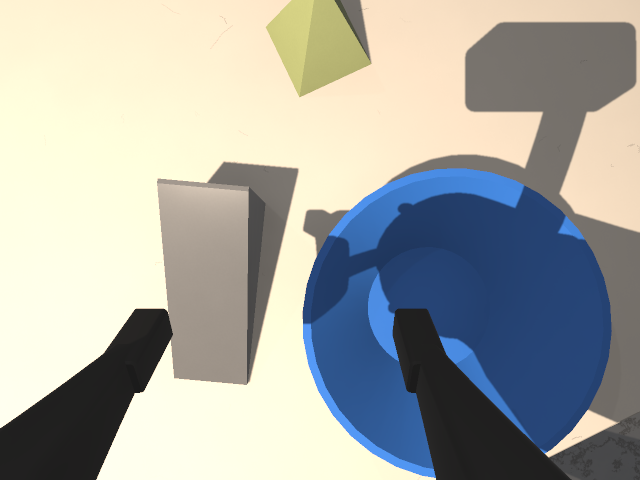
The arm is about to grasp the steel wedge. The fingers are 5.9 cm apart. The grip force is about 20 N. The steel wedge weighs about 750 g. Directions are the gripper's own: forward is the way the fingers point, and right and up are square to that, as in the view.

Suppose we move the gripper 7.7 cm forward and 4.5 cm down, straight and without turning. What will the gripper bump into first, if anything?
The steel wedge

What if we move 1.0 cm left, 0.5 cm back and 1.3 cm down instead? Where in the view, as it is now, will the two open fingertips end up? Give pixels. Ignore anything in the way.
(137, 372) and (355, 372)
